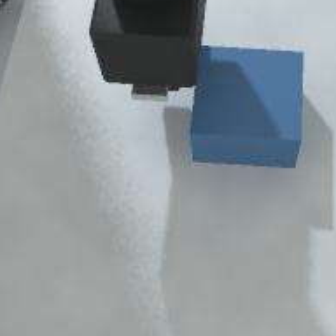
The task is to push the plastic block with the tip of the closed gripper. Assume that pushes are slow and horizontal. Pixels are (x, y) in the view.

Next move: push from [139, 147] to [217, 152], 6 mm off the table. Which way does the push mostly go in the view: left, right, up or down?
right

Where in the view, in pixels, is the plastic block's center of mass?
[247, 107]

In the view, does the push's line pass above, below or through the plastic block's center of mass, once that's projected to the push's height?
Below it

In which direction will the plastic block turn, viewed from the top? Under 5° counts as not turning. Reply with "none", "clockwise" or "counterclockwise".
counterclockwise
